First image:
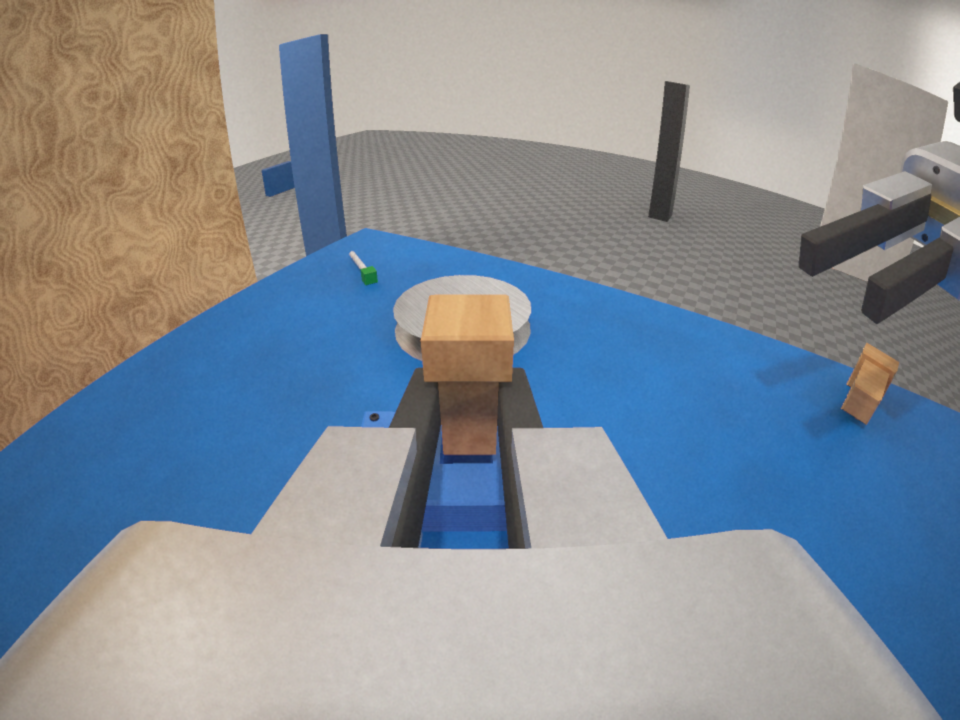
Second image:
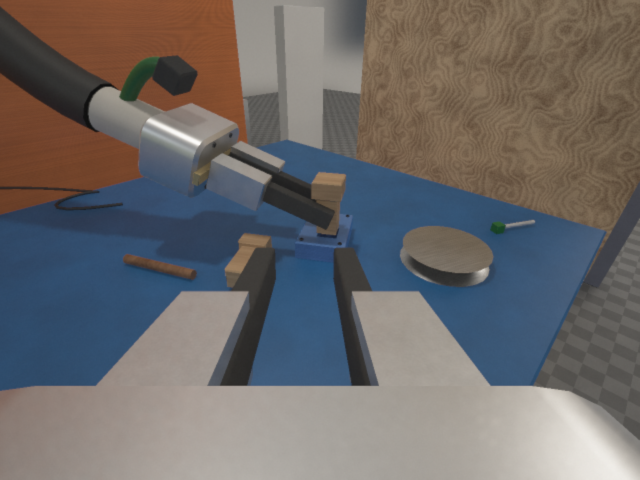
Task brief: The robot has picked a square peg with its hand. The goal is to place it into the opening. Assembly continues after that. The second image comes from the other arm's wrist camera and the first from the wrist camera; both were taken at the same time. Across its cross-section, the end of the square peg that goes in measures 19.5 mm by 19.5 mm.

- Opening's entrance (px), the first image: [466, 444]
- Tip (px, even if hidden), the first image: [470, 437]
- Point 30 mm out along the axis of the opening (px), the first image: [464, 385]
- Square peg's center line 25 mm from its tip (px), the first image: [469, 388]
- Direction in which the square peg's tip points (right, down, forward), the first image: [0.00, 0.80, 0.59]
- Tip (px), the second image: [327, 230]
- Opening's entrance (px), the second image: [328, 232]
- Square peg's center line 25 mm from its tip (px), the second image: [328, 207]
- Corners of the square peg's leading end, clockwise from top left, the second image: [321, 225], [337, 226], [334, 235], [317, 233]
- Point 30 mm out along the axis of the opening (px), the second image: [328, 206]
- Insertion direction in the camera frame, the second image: [0.00, 0.84, 0.54]
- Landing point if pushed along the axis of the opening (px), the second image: [327, 233]
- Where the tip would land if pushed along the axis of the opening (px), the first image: [470, 444]
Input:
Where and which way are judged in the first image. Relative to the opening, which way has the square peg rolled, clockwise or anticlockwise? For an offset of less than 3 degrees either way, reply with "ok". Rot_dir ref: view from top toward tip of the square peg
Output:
ok
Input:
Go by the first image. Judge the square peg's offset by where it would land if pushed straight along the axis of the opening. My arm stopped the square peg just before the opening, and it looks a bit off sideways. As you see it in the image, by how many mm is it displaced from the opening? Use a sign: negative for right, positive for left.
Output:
-2 mm
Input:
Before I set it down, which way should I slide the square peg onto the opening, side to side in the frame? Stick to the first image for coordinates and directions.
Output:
Left
